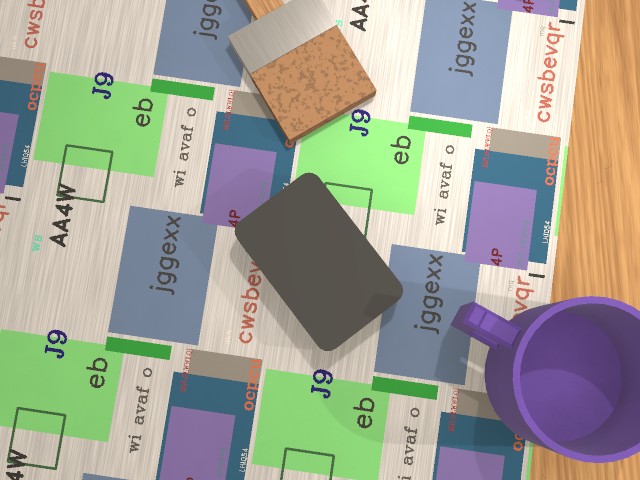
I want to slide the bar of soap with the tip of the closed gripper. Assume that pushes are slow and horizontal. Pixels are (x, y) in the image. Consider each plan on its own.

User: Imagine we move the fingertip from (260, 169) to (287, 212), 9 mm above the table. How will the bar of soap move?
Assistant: It slides along with almost no turn.

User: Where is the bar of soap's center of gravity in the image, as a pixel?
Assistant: (318, 263)

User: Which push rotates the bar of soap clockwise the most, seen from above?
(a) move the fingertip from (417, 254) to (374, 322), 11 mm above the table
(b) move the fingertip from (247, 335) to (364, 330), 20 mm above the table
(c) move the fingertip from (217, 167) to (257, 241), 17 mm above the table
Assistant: (a)
